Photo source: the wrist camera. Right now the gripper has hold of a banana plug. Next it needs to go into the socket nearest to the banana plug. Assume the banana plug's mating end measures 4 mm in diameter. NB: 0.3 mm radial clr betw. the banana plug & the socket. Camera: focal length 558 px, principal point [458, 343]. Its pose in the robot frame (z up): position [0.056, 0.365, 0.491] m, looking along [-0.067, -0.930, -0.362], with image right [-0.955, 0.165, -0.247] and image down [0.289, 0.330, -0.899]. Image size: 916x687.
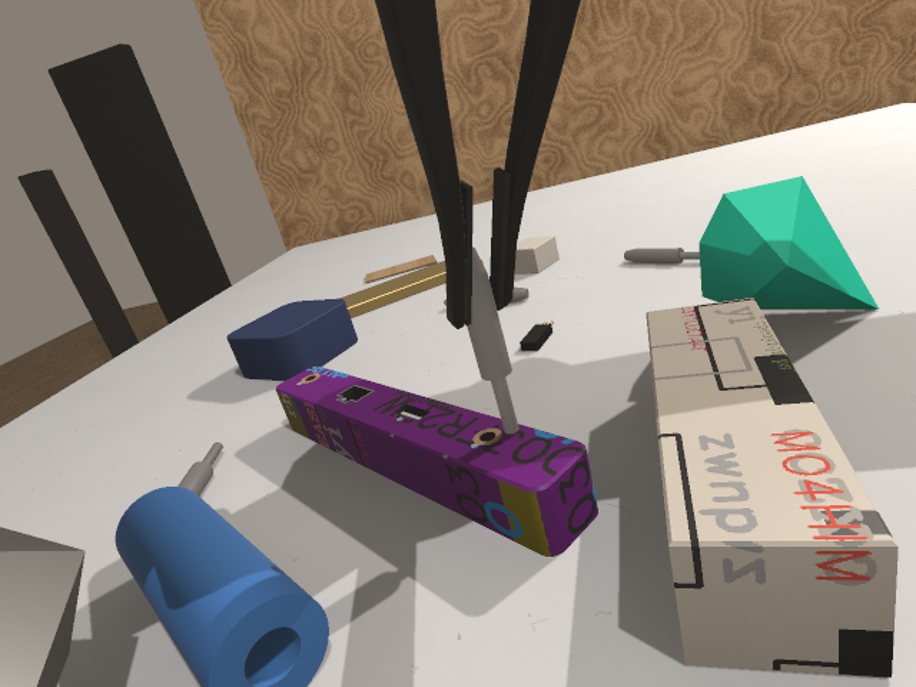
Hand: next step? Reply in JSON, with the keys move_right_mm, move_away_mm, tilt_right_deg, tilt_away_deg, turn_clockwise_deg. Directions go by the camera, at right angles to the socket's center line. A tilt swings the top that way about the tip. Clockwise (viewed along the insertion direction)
{"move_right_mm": -6.9, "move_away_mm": 0.9, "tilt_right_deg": 1, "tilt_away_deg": -1, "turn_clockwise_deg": 0}

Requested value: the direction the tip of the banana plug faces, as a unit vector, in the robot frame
[-0.01, 0.02, -1.00]

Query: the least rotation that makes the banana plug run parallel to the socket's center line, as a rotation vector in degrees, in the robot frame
[-1, -1, 0]

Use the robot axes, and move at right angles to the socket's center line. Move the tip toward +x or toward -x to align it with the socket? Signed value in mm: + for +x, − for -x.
7

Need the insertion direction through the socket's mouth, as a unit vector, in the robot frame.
[0.00, 0.00, -1.00]

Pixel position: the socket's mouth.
[487, 436]

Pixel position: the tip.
[512, 431]

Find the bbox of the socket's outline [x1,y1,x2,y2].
[479, 432, 495, 441]

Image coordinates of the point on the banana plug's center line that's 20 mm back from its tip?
[494, 366]

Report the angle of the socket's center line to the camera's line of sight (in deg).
58.8

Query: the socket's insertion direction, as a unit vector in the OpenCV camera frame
[0.25, 0.90, 0.36]

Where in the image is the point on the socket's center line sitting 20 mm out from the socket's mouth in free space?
[470, 372]

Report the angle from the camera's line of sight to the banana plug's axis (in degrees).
59.9

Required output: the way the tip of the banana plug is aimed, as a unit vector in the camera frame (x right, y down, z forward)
[0.26, 0.90, 0.34]

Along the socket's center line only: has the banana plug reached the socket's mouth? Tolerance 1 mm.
yes

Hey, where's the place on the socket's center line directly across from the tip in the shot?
[487, 436]

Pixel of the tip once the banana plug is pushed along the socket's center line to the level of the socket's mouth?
[512, 432]

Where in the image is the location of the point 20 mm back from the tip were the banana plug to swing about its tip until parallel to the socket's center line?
[495, 366]
